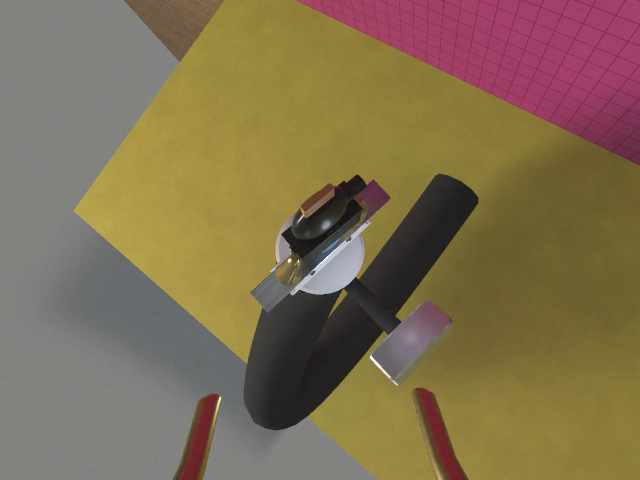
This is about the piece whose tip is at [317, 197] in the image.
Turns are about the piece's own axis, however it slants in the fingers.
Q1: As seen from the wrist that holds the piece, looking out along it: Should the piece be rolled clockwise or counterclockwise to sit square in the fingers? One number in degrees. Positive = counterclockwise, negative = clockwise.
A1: -3

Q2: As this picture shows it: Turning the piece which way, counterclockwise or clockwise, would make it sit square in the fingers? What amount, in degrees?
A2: 3° counterclockwise

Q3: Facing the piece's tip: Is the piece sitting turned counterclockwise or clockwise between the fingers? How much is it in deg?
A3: 3° clockwise

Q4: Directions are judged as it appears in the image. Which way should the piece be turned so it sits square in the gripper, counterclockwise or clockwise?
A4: Counterclockwise
